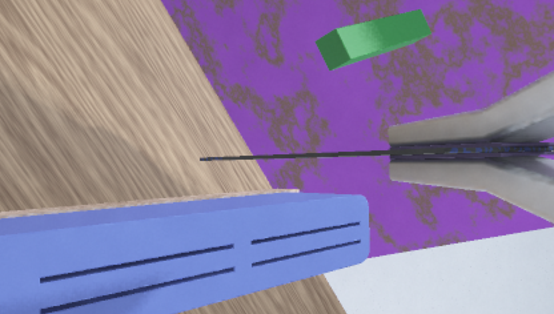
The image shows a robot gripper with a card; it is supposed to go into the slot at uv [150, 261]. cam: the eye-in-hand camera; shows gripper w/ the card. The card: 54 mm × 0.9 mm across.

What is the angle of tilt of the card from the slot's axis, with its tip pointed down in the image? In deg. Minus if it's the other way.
0
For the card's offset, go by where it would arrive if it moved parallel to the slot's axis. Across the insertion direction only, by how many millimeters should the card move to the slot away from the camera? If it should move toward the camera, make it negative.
-16 mm
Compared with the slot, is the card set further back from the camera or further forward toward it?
Further back
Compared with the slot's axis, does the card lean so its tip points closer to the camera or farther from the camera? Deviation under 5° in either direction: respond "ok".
ok
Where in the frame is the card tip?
(290,157)
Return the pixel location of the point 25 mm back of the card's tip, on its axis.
(341,155)
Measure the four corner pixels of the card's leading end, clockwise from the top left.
(204,157), (355,154), (355,156), (204,160)
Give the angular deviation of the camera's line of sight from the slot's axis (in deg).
22
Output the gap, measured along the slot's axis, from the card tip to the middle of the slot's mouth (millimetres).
45
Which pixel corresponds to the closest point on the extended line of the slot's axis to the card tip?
(219,278)
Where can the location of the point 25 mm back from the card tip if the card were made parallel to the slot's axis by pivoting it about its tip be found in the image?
(342,155)
